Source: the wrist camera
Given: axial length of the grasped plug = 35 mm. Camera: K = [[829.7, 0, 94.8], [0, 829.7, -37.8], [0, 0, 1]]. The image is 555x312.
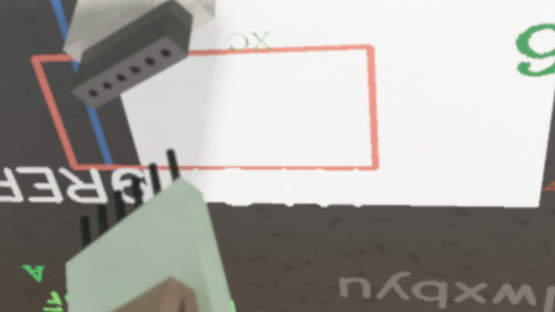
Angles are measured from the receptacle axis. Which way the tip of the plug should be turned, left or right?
It should be turned to the right.
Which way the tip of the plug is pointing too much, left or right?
It points too much to the left.
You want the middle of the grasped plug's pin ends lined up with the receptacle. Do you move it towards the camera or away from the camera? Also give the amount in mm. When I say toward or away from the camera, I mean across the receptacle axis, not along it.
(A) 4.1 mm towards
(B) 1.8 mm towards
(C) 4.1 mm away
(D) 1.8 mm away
C
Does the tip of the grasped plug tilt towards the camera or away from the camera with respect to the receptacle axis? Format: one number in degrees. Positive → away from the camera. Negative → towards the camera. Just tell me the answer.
11
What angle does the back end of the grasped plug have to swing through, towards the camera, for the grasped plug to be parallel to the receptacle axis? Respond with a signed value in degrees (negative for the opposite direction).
-11
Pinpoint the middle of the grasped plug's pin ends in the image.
[126, 185]
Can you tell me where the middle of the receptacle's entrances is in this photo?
[127, 74]
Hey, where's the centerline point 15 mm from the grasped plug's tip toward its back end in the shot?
[139, 269]
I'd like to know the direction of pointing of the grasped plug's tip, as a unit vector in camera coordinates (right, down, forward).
[-0.08, -0.49, 0.87]
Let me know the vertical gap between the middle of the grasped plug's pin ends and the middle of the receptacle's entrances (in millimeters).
25.6 mm
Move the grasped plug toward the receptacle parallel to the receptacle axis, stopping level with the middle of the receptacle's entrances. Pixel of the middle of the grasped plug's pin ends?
[149, 62]
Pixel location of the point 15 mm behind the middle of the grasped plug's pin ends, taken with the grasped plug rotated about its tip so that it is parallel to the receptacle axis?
[109, 278]
